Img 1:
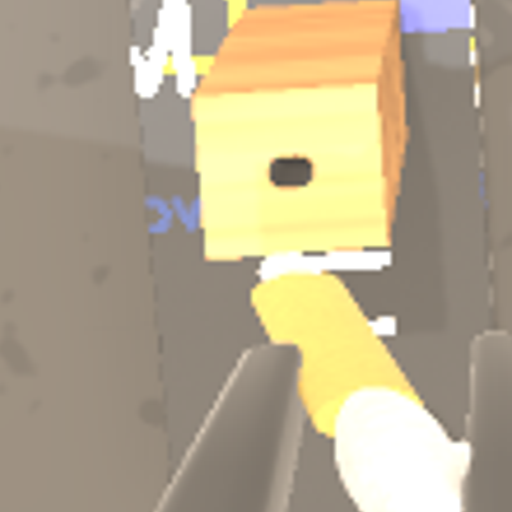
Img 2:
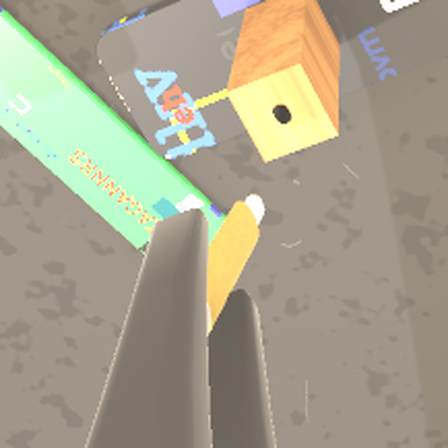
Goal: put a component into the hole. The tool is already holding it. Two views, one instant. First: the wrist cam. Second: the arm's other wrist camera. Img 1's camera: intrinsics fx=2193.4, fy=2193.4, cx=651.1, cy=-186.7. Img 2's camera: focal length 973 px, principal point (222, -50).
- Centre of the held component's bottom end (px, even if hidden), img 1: (281, 265)
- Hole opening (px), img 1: (290, 171)
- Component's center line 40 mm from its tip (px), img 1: (393, 455)
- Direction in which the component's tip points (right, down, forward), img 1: [-0.32, -0.08, 0.94]
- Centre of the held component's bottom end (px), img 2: (256, 203)
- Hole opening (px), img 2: (282, 114)
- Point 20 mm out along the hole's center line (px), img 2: (274, 177)
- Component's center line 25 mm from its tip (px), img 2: (213, 278)
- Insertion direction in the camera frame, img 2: [0.12, -0.36, 0.93]
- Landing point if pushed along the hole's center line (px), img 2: (270, 106)
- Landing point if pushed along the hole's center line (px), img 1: (315, 157)

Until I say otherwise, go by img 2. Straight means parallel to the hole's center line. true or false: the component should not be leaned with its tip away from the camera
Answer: true

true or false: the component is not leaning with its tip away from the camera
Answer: false

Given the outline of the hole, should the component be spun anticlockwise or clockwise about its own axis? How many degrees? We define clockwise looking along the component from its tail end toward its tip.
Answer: Anticlockwise, 1.7 degrees

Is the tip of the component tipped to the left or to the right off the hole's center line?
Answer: Right

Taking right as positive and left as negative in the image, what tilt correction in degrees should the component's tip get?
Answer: -9.2°

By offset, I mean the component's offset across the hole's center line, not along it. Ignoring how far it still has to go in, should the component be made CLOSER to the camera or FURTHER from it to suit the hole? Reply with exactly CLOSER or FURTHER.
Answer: FURTHER
